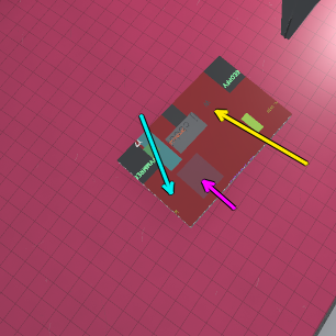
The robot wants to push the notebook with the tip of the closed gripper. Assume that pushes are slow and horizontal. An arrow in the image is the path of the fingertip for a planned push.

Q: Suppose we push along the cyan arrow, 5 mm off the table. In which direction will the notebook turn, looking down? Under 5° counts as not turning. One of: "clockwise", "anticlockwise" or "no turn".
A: anticlockwise
